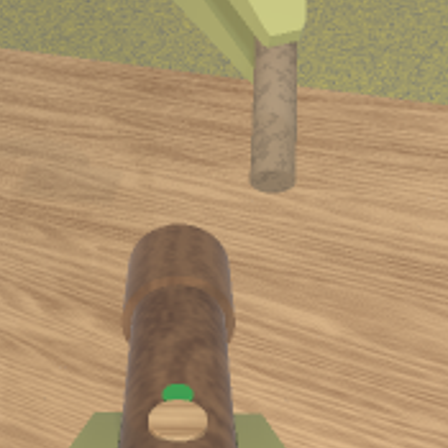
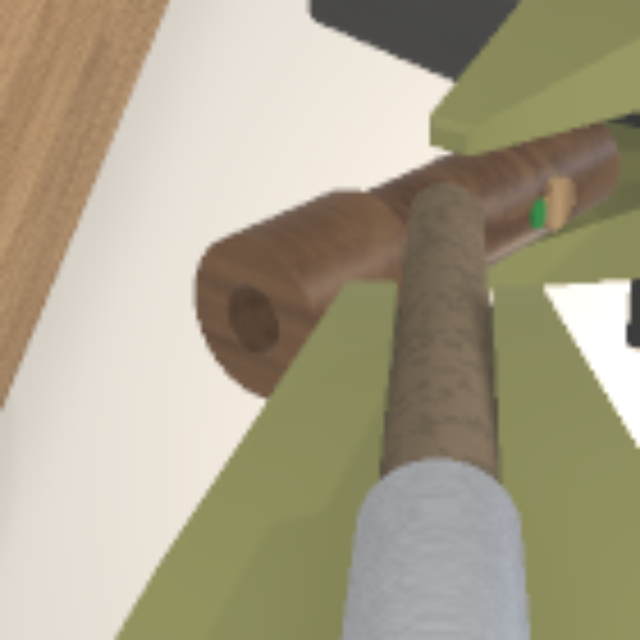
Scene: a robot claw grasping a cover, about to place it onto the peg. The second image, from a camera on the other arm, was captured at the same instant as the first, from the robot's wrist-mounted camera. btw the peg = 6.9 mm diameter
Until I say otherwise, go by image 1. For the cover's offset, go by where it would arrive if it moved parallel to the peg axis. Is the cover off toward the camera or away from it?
away
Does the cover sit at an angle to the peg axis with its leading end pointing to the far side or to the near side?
Far side
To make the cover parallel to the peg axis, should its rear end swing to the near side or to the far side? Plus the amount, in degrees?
Far side, 35.4°
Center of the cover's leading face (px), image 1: [178, 268]
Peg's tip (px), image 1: [272, 181]
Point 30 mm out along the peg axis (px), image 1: [267, 371]
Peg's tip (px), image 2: [445, 218]
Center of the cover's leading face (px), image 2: [252, 319]
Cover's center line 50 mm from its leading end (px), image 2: [524, 181]
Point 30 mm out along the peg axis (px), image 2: [447, 131]
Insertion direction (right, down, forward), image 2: [-0.04, 0.25, -0.97]
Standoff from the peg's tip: 6.9 mm
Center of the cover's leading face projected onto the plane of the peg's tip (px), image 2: [242, 349]
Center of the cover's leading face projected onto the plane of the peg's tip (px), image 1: [181, 232]
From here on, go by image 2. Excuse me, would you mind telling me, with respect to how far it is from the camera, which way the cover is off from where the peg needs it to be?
Too far from the camera
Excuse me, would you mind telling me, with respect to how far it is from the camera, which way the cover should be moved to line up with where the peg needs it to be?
Nearer the camera
